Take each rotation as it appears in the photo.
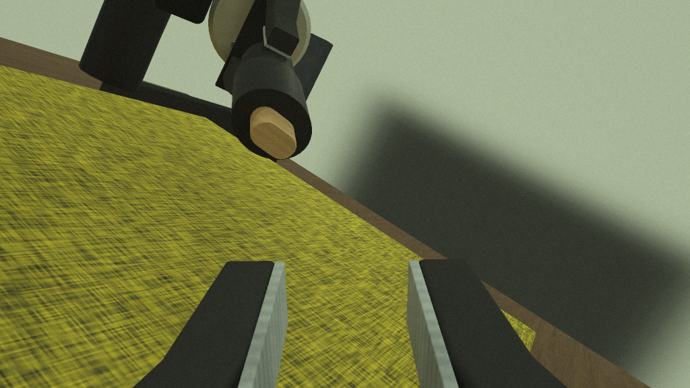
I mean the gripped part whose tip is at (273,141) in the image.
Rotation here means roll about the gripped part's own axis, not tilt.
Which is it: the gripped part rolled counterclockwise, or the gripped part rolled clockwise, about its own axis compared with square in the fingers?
Clockwise

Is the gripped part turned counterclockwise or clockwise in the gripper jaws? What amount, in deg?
Clockwise, 13°
